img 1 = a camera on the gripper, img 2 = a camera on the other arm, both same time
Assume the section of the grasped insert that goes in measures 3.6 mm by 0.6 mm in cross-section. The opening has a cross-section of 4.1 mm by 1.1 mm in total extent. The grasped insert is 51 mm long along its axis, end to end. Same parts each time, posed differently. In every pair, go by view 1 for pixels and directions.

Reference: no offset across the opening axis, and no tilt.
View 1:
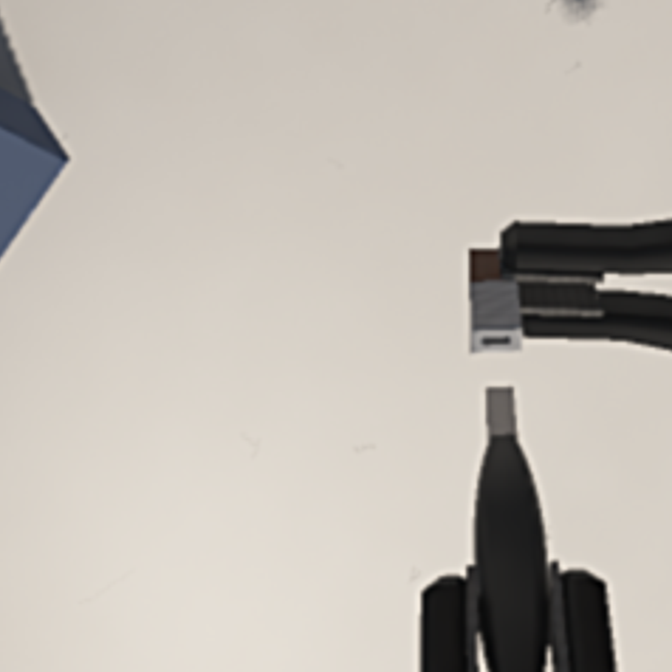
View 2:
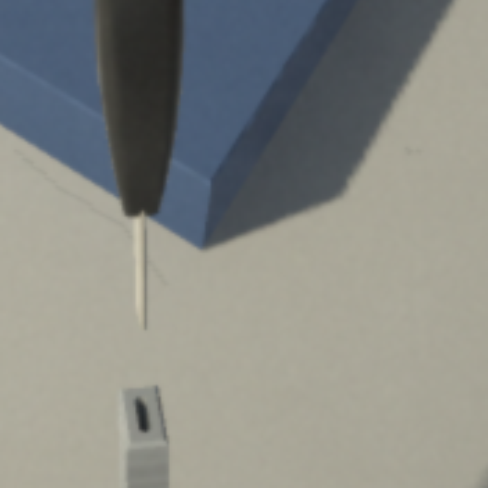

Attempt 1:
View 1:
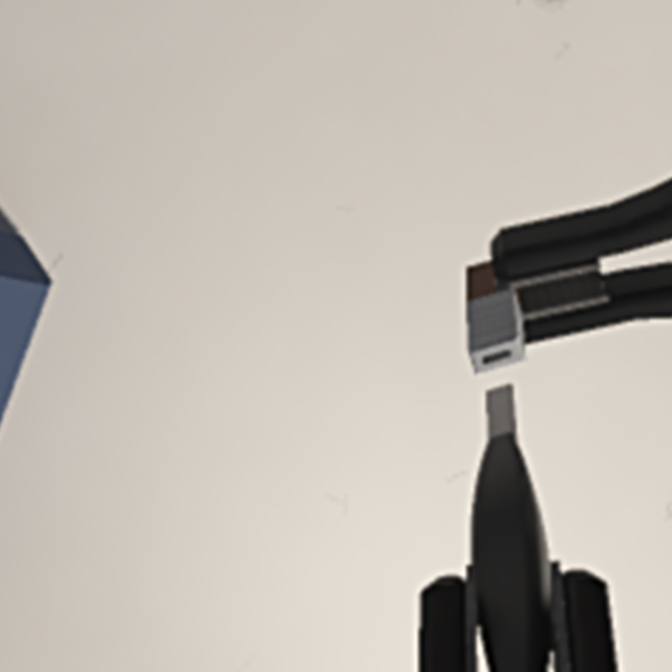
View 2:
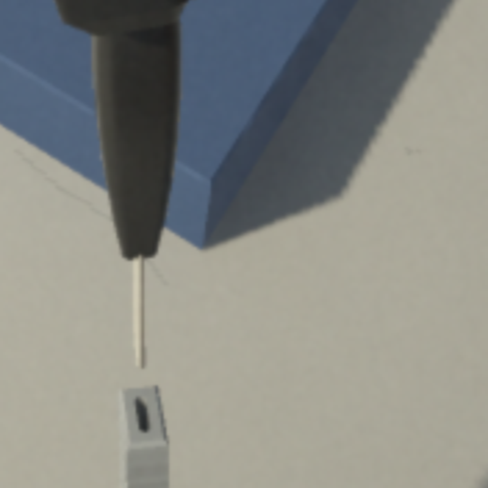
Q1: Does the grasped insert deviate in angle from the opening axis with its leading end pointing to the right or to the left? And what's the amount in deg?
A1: 0 deg
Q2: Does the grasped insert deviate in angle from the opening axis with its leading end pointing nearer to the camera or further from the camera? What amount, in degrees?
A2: 0 deg
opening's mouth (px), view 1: [496, 356]
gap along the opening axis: 7.2 mm

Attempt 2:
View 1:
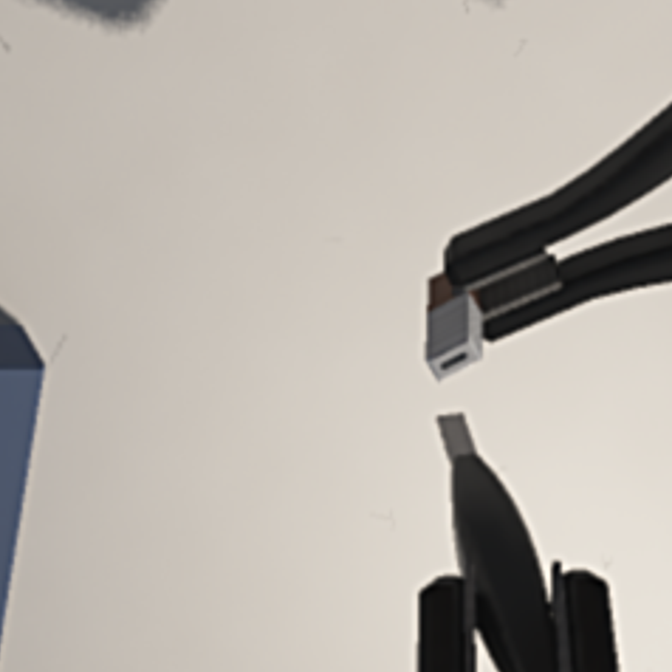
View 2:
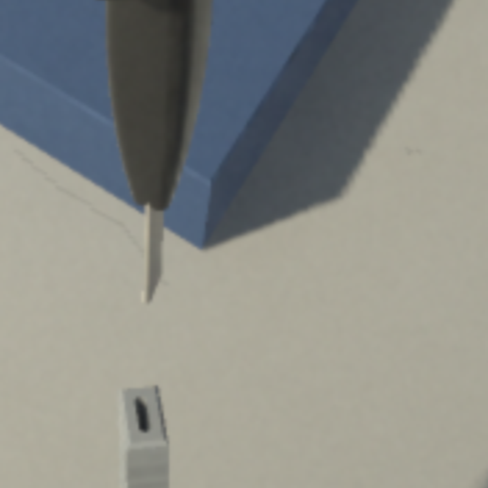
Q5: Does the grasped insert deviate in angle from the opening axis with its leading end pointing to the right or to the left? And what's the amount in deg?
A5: left, 9 deg
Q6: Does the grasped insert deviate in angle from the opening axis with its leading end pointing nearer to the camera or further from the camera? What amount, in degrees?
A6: further, 5 deg
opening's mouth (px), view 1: [454, 361]
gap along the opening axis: 14.5 mm
